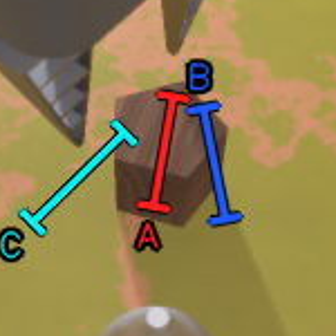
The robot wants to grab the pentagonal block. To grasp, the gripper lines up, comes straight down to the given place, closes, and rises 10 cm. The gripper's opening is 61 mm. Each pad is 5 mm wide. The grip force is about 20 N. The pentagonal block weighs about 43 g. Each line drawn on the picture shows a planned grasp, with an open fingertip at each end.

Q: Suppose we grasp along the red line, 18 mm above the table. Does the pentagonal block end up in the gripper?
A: Yes
